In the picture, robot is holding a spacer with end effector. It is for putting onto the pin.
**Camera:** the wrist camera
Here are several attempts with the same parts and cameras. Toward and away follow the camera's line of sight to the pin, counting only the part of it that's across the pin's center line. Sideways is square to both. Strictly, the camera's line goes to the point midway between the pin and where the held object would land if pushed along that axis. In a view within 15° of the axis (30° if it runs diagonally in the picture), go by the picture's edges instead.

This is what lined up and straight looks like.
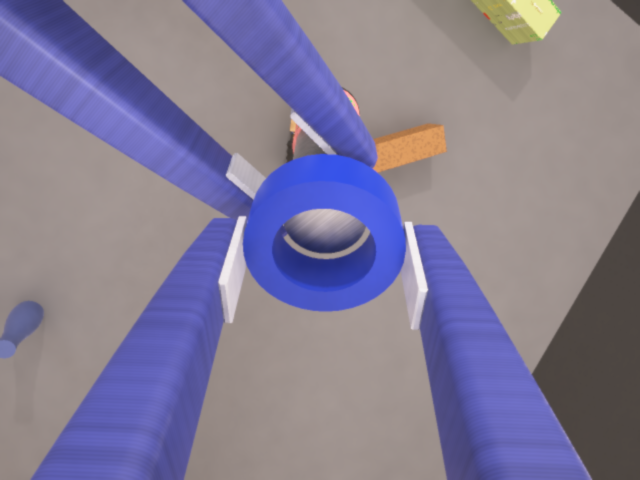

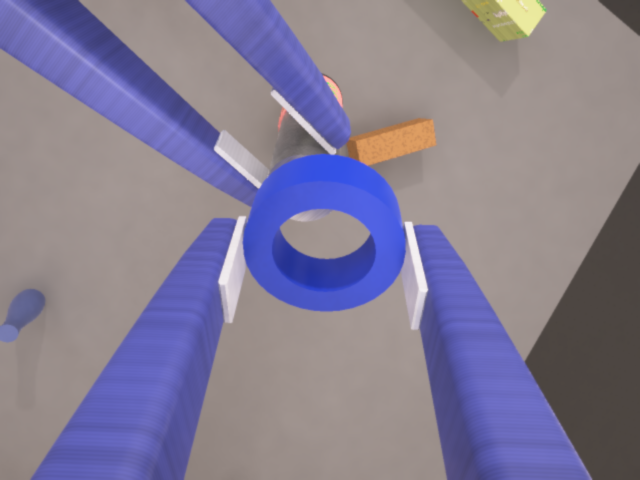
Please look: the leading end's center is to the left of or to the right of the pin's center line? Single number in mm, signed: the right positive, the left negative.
8
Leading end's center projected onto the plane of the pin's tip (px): [326, 191]
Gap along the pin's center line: 19 mm

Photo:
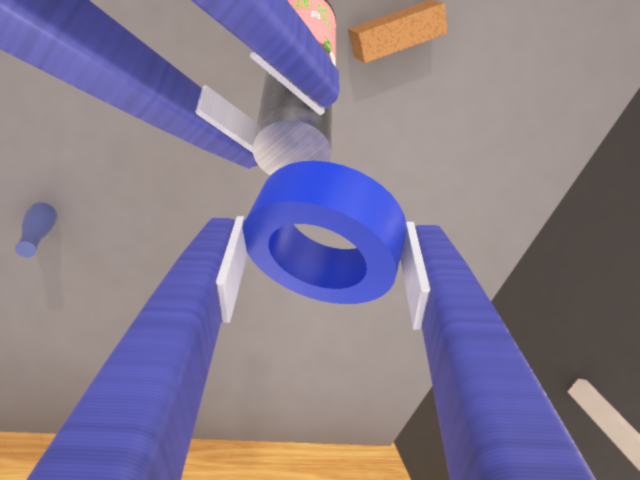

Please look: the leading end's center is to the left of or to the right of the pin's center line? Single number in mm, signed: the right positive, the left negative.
14

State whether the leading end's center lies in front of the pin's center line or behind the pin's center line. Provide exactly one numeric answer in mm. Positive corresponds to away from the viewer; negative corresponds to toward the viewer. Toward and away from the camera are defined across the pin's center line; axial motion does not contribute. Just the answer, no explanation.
4
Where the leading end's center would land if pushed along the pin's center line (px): [332, 164]
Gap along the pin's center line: 24 mm

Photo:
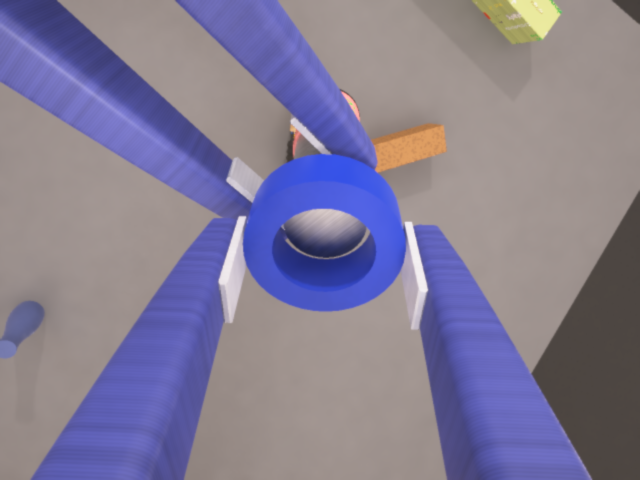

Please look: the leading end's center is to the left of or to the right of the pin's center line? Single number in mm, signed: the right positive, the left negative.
0

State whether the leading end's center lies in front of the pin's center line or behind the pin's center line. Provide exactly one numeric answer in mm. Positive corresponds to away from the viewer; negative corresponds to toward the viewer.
-1
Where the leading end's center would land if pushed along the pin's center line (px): [325, 221]
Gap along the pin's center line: 0 mm

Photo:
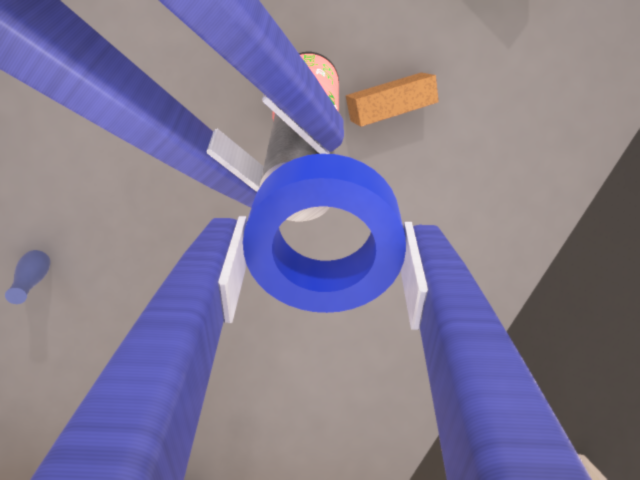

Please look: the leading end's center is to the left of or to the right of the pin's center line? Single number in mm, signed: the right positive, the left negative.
10

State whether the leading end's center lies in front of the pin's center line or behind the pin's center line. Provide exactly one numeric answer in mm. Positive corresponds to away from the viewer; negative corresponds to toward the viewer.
-4
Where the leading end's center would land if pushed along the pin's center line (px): [326, 185]
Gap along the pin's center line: 19 mm

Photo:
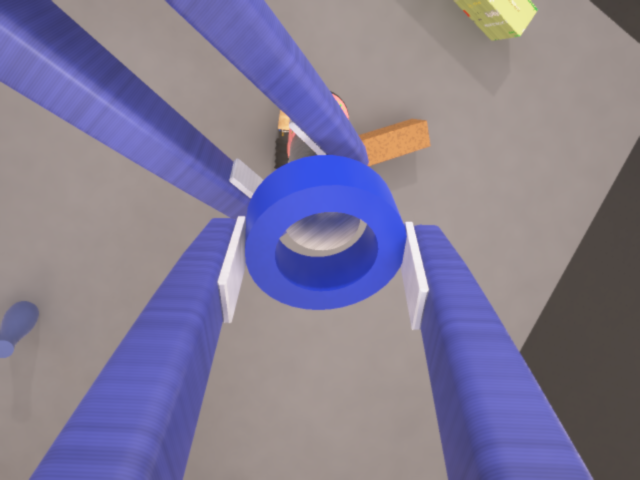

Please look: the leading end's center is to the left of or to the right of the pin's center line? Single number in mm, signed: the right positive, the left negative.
0

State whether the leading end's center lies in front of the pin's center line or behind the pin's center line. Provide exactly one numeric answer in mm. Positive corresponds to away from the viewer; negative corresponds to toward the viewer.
-8
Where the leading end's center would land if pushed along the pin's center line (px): [320, 200]
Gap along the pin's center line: 11 mm

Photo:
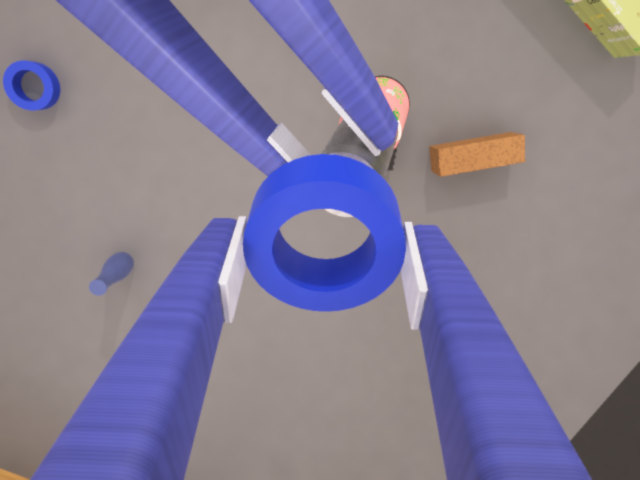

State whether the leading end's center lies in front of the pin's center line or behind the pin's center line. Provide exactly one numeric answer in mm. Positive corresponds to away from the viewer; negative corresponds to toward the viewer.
-2
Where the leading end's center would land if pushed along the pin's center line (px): [344, 180]
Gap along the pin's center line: 27 mm

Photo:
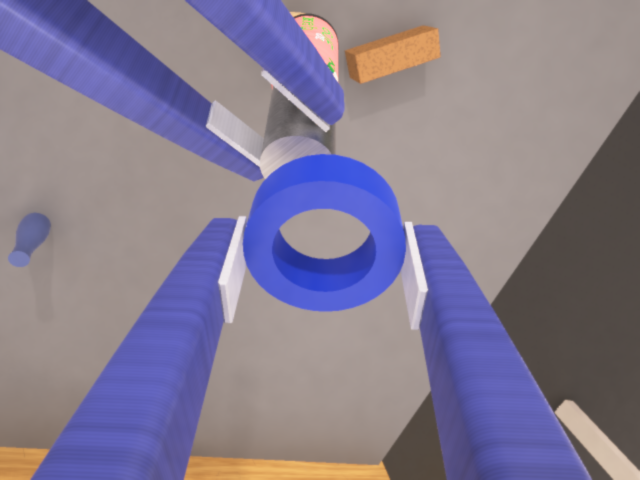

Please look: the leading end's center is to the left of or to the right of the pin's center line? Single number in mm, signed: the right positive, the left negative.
10
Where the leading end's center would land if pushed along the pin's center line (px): [326, 168]
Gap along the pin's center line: 25 mm
